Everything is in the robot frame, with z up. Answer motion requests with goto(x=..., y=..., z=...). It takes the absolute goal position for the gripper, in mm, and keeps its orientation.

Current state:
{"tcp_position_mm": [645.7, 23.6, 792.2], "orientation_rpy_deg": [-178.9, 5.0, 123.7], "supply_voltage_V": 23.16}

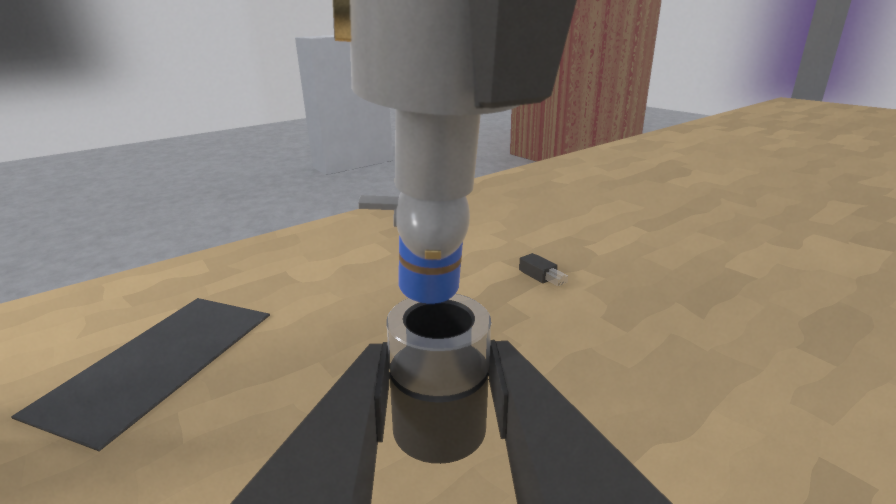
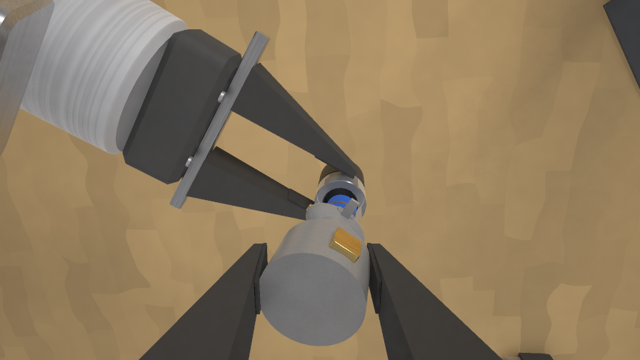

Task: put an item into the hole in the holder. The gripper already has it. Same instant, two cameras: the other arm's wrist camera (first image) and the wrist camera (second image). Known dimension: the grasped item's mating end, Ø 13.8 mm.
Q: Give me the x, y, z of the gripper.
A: [645.7, 23.6, 792.2]
